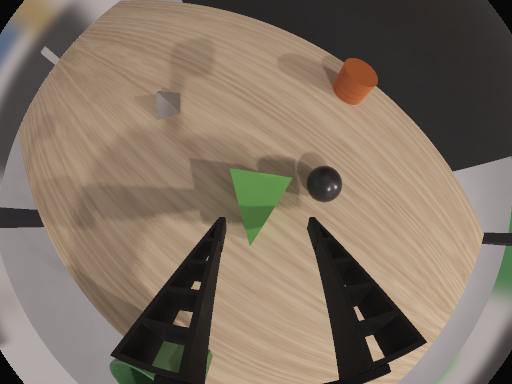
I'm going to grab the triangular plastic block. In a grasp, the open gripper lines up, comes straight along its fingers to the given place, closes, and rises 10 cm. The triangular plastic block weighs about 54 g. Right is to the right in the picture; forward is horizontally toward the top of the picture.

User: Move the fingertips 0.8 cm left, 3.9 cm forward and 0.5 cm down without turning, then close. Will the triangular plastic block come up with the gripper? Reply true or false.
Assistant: false

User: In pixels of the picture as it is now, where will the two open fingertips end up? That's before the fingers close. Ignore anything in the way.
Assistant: (218, 178) and (296, 179)

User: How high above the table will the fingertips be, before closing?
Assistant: 3.6 cm

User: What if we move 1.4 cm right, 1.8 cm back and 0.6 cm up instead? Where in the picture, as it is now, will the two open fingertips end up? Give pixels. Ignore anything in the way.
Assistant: (242, 245) and (325, 243)

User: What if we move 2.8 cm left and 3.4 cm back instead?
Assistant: (195, 259) and (275, 262)

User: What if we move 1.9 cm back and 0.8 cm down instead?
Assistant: (227, 243) and (305, 243)

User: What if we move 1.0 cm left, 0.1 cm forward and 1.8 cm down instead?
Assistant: (218, 220) and (292, 221)

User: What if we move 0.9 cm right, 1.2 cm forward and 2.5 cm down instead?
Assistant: (239, 208) and (310, 208)

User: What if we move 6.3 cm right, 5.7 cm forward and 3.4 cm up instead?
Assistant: (309, 145) and (385, 152)
